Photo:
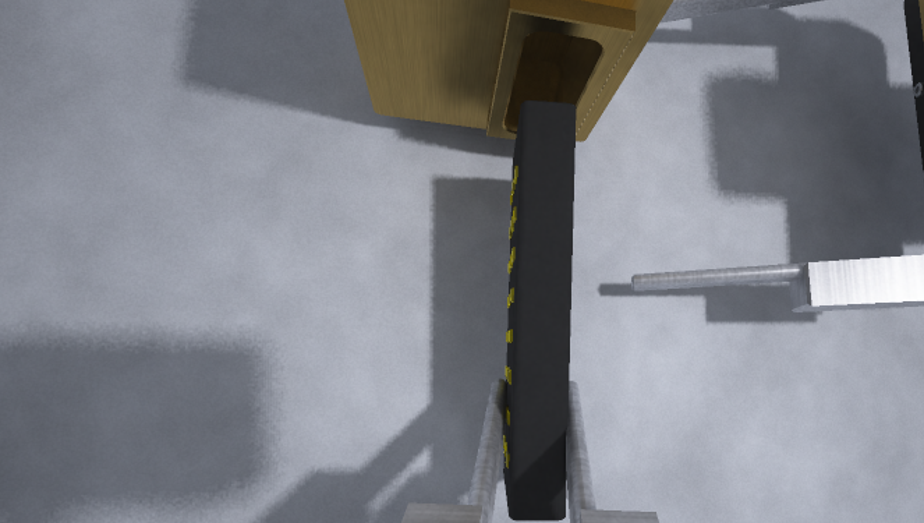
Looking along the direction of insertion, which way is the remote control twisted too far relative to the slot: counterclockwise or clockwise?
counterclockwise
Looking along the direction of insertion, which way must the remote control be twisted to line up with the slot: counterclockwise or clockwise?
clockwise
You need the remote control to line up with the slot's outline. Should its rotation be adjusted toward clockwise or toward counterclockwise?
It should be adjusted toward clockwise.
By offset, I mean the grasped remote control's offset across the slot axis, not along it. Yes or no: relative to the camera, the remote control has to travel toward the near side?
Yes
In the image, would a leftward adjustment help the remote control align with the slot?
No
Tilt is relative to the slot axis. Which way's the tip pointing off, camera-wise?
Toward the camera.
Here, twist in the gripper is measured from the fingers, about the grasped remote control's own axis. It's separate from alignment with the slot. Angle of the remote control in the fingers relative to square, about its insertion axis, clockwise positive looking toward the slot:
+6.1°
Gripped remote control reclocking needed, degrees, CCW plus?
+6.1°
